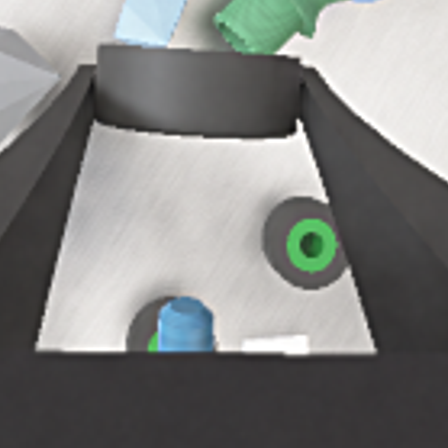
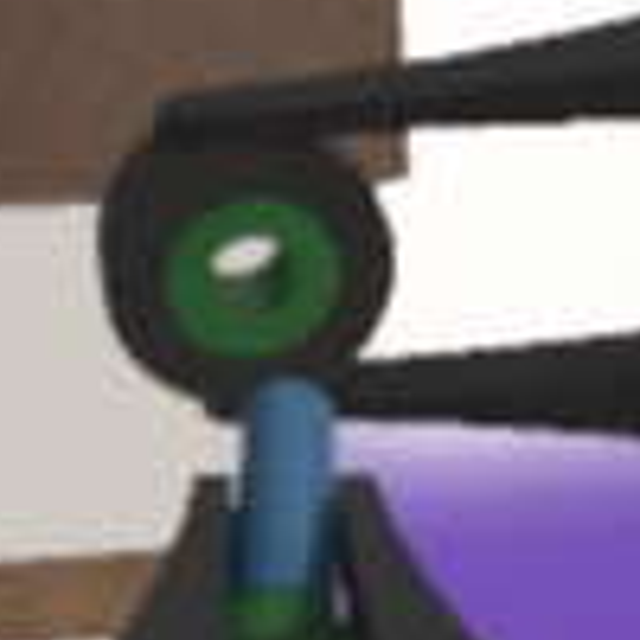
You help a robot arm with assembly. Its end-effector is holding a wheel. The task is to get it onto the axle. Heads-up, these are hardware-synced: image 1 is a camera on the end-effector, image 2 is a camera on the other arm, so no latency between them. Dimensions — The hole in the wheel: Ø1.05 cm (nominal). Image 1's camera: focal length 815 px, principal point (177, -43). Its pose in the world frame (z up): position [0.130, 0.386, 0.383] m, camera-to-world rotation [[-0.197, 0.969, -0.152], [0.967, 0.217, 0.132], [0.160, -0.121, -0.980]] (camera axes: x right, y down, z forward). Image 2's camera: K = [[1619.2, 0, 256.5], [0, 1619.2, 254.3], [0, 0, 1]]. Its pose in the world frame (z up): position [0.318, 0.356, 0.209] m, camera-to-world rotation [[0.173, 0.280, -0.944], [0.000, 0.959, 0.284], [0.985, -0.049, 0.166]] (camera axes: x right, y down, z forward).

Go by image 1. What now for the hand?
Swing the wheel's rear end 2° left and 11° toward the camera, pivoting on its leading end. Shift the wheel 0.8 mm left and 5.0 mm toward the camera. Then slide it straight on.
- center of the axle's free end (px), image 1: (186, 305)
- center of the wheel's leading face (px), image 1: (194, 127)
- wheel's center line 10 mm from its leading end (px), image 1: (198, 69)
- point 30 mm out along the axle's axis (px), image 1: (189, 134)
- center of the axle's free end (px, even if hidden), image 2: (289, 410)
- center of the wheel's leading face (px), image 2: (253, 279)
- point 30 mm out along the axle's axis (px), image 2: (293, 268)
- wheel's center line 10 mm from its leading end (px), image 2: (241, 245)
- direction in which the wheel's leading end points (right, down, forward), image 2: [0.15, 0.41, -0.90]
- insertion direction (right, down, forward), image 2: [-0.04, 0.48, -0.88]
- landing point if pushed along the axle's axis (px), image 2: (242, 421)
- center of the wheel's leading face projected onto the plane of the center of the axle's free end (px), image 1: (191, 291)
